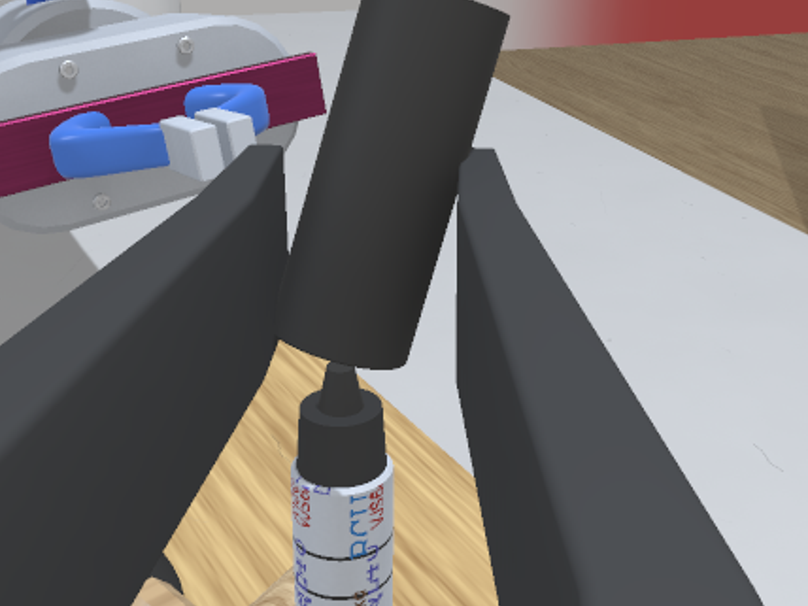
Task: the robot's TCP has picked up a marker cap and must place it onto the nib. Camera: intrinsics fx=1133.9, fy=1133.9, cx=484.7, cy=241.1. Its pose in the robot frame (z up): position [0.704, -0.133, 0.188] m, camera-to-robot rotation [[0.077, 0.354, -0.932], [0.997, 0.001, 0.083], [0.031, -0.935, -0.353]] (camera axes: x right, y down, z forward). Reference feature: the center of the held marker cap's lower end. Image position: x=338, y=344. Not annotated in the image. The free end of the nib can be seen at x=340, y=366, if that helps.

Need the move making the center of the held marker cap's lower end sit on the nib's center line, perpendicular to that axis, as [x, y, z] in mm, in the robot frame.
[-23.3, -0.9, 0.0]
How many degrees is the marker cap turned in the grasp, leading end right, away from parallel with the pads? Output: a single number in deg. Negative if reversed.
-16.0
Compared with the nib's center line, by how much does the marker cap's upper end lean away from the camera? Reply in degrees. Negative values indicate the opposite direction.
10.9
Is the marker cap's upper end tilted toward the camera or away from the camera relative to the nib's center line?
Away
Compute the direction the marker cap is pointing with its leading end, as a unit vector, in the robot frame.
[0.19, -0.28, -0.94]
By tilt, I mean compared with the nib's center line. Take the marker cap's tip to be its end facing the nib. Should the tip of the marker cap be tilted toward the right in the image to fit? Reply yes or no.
yes
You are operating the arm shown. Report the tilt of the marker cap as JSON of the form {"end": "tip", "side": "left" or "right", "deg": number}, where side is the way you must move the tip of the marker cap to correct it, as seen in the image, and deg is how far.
{"end": "tip", "side": "right", "deg": 16.6}
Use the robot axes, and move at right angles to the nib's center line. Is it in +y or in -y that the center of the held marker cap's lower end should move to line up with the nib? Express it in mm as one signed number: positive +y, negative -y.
-0.9
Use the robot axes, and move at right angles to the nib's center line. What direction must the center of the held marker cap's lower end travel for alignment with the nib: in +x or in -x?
-x
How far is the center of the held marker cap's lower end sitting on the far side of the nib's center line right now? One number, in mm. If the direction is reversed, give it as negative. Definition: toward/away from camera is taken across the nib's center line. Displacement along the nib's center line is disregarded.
-23.3
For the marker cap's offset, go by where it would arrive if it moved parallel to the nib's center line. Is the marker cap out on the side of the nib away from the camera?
No
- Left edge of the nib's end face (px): x=326, y=366
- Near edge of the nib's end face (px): x=340, y=372
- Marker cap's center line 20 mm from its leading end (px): x=384, y=184
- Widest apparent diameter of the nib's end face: 28 px
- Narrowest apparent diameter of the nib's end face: 13 px
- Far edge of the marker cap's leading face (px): x=334, y=326
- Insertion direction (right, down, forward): [-0.03, 0.94, 0.35]
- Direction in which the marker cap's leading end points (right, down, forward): [-0.29, 0.95, 0.13]
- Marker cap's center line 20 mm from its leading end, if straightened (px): x=335, y=185
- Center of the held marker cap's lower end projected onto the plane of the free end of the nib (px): x=340, y=451
